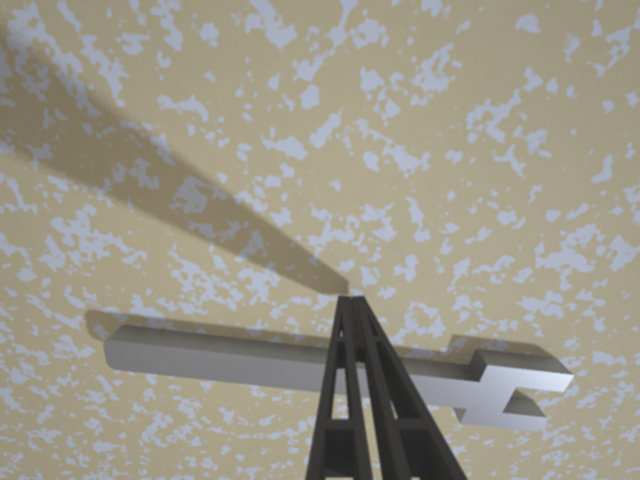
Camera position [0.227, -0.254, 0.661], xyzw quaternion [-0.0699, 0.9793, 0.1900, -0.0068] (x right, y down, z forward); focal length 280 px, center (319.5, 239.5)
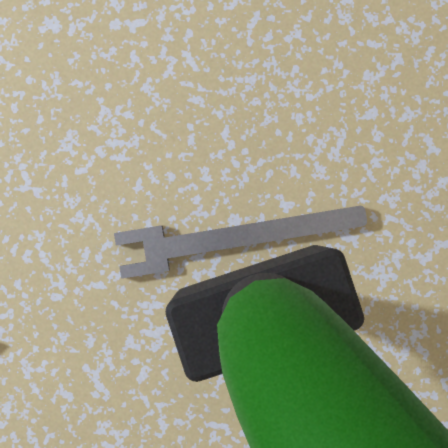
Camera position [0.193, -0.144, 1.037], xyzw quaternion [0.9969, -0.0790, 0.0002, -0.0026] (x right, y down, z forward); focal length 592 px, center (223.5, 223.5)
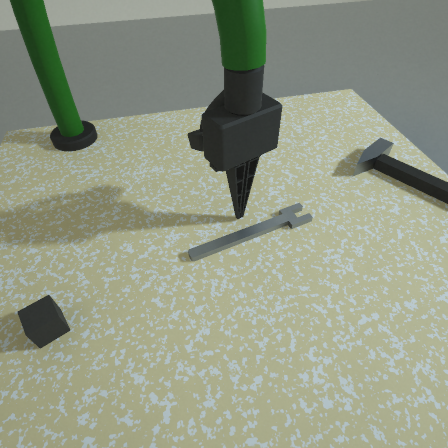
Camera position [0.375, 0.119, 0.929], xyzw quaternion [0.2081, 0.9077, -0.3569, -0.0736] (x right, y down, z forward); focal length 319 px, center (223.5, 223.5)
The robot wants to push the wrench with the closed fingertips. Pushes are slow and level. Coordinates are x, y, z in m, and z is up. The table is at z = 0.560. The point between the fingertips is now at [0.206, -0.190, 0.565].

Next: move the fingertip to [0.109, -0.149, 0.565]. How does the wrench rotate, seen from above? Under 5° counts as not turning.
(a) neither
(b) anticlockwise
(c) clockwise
c

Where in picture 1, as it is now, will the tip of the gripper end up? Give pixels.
[538, 401]

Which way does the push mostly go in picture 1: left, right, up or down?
right

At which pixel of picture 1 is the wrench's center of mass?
[356, 373]

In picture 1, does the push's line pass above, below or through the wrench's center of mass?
Above it

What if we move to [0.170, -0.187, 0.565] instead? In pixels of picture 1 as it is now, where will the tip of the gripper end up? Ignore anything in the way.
[436, 320]
